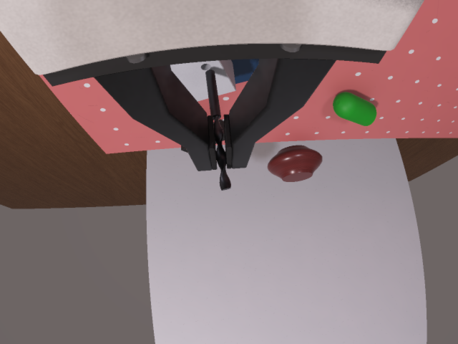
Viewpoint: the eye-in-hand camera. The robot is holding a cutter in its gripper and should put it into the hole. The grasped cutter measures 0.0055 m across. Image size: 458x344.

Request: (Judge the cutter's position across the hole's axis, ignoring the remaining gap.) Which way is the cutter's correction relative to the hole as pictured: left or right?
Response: Left
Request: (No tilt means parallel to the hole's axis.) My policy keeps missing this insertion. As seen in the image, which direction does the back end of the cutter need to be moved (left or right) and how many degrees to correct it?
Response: Left, 3 degrees
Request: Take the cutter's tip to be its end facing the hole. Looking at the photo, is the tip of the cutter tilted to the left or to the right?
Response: To the left.
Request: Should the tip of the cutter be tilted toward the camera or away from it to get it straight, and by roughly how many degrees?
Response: Away from the camera, 3°
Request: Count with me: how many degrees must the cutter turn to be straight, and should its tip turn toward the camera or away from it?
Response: 3 degrees, away from the camera.
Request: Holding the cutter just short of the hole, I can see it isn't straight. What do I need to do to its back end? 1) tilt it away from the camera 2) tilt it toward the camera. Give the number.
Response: 2
